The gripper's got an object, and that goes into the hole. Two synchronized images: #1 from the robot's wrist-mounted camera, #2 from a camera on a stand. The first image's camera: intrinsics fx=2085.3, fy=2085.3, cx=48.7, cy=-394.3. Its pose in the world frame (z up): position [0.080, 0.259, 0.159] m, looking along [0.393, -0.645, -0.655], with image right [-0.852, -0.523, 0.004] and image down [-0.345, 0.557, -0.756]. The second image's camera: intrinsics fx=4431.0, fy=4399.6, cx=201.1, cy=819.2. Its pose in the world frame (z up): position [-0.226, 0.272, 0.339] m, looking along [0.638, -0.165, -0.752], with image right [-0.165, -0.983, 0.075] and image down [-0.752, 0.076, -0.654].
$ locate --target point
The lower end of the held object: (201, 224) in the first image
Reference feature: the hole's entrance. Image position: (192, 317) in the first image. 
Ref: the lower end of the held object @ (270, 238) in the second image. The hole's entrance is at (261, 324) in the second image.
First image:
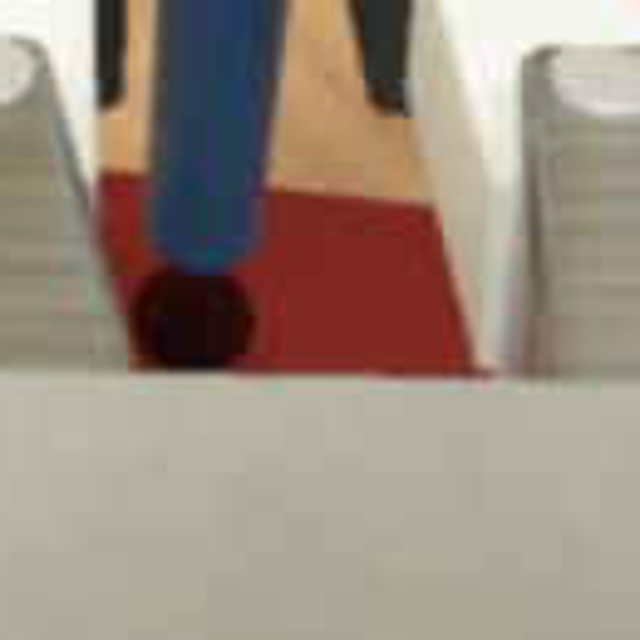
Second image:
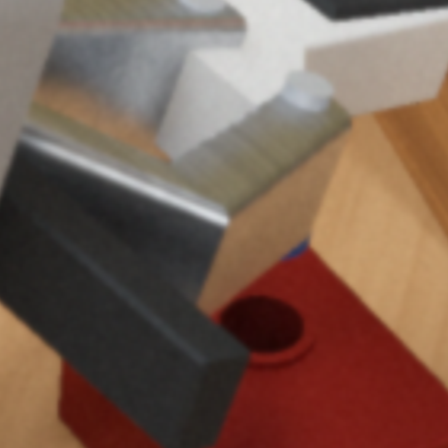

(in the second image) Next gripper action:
It's lined up and straight, so slide it straight in.
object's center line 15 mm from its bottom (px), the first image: (213, 94)
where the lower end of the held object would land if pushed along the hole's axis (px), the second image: (260, 325)
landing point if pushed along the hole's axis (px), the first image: (192, 318)
